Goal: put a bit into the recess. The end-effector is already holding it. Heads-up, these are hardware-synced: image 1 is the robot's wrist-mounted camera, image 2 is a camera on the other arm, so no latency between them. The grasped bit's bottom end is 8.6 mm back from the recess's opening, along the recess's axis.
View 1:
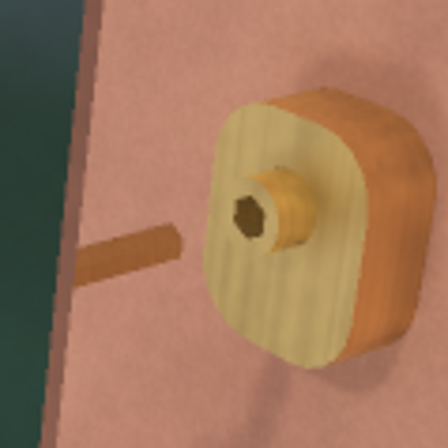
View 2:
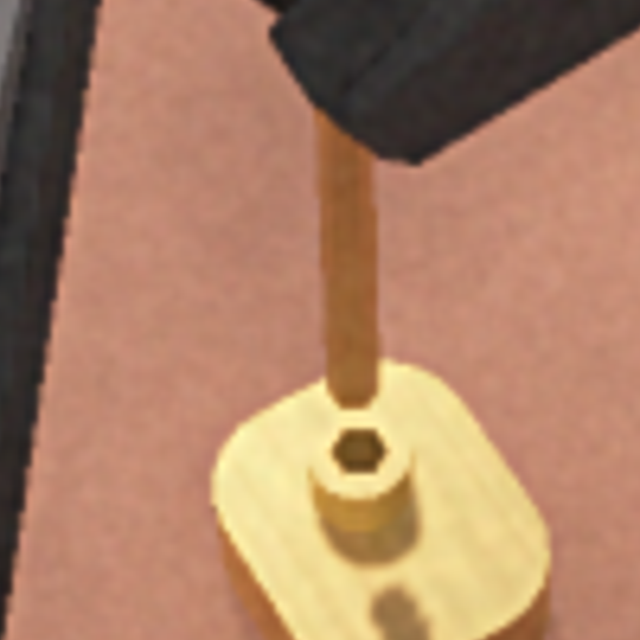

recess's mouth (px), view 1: (249, 217)
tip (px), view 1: (171, 241)
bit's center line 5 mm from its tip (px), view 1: (128, 253)
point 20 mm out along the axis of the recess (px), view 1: (72, 264)
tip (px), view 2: (353, 392)
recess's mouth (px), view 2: (359, 451)
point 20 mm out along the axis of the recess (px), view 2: (348, 290)
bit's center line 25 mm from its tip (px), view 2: (346, 176)
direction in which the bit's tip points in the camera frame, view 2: [0.00, 0.72, 0.70]
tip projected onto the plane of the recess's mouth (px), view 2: (358, 459)
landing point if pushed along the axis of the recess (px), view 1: (245, 221)

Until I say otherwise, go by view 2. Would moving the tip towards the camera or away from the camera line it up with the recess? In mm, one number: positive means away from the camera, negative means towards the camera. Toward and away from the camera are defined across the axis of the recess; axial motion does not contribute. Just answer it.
0.6

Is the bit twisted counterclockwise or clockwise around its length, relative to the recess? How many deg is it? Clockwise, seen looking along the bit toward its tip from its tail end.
Can't tell exactly from this view: probably between 17° clockwise and 11° counterclockwise. I'd look again from closer, or from another side.

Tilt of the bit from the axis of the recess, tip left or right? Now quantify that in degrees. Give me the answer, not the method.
left, 1°

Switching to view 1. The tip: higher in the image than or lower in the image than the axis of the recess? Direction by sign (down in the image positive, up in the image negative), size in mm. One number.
0.3

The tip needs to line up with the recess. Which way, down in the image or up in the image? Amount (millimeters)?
up, 0.3 mm
